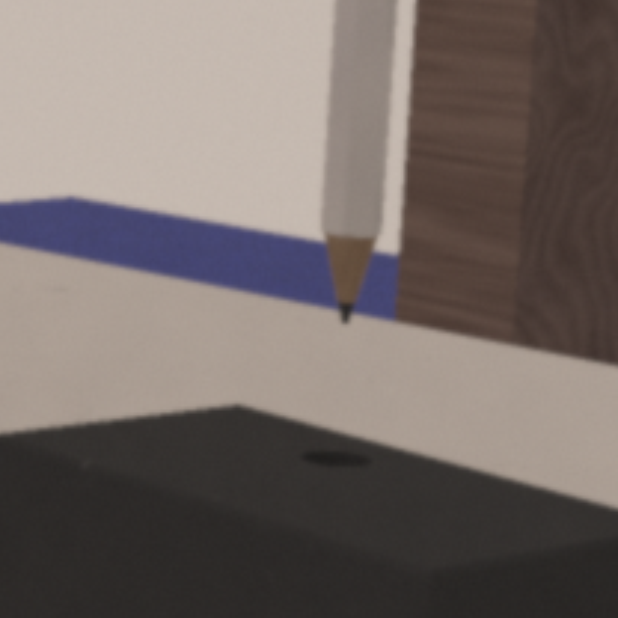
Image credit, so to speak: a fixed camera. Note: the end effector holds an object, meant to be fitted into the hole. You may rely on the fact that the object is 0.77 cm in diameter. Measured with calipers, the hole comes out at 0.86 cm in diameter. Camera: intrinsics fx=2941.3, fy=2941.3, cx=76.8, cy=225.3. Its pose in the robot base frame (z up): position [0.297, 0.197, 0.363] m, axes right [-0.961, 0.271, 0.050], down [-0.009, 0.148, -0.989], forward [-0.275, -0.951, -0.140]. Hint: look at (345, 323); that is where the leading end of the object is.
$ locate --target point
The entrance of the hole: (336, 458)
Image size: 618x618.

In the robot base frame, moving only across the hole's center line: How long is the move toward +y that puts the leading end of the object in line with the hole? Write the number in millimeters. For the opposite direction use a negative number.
0.2
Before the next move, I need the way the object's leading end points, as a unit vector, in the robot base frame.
[0.00, 0.00, -1.00]
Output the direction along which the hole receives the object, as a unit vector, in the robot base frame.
[0.00, 0.00, -1.00]
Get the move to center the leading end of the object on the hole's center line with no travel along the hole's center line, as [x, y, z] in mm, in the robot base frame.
[0.1, 0.2, 0.0]
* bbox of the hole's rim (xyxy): [300, 451, 371, 466]
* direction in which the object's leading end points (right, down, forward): [-0.05, 0.99, 0.14]
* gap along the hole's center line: 16.6 mm
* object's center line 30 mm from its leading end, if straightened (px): (360, 76)
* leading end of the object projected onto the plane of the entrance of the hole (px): (336, 458)
